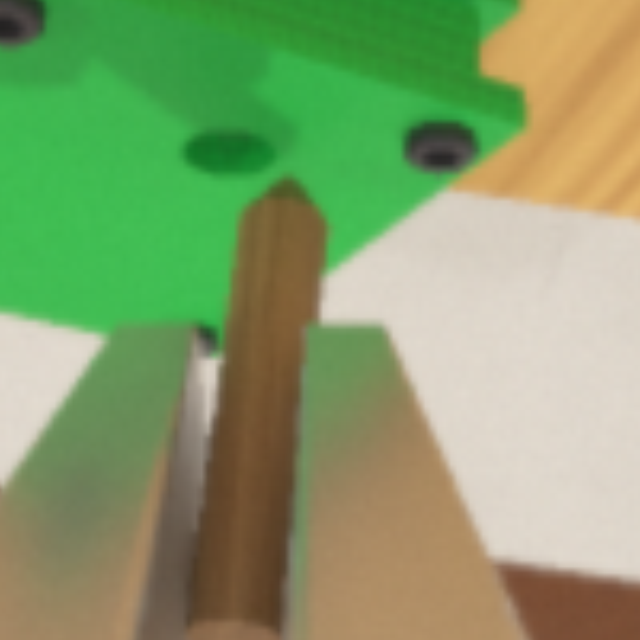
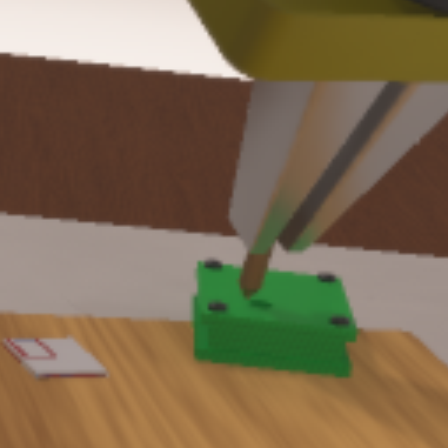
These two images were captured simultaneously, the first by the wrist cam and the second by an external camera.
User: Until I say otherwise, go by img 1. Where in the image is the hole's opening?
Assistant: [229, 153]
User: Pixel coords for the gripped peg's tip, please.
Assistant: [288, 181]
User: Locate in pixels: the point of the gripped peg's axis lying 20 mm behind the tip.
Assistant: [266, 370]
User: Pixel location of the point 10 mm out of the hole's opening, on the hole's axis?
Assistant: [225, 253]
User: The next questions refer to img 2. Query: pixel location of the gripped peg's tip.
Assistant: [246, 297]
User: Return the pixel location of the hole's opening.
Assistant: [260, 304]
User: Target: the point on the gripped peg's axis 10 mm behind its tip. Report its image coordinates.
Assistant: [254, 270]
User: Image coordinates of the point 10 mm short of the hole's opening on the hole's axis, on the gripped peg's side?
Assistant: [264, 275]
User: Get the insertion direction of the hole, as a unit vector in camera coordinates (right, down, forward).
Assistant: [-0.12, 0.95, 0.29]
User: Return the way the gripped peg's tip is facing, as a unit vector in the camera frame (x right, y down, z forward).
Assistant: [-0.26, 0.89, 0.37]
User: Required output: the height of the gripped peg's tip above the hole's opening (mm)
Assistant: 2.1
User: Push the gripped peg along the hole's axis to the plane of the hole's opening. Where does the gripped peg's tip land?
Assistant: [245, 303]
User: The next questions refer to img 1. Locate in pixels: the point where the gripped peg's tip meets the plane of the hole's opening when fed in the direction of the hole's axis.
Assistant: [289, 160]
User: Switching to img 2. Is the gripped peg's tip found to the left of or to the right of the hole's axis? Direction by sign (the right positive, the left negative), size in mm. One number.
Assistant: -5.0
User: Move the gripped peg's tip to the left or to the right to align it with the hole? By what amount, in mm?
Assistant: 5.0 mm right
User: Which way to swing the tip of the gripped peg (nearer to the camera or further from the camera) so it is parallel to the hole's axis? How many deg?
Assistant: 5 degrees nearer
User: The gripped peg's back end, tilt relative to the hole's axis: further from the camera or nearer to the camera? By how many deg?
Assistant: 5 degrees nearer
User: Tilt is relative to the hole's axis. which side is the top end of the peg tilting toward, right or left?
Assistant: right
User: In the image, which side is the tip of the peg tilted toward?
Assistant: Left
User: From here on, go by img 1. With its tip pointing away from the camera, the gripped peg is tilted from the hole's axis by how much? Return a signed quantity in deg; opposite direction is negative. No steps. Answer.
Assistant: 8
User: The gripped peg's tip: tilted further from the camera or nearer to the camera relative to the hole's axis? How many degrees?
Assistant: 8 degrees further
